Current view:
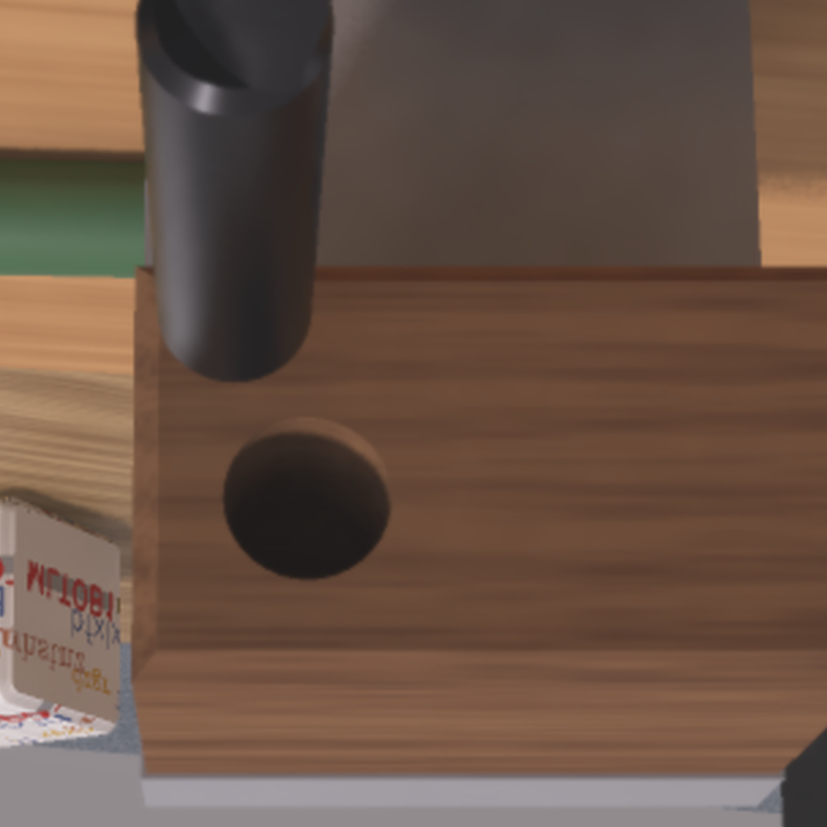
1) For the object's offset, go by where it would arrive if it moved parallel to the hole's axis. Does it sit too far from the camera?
Yes.
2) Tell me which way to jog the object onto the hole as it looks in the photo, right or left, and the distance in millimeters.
Right, 4.5 millimeters
